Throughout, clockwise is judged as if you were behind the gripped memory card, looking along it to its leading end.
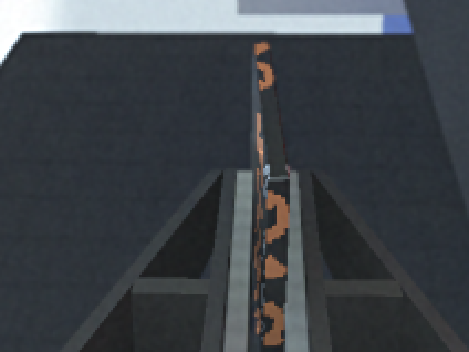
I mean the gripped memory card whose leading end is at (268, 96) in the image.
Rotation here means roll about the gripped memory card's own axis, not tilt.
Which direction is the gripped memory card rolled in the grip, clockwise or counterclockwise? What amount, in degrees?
clockwise, 5°
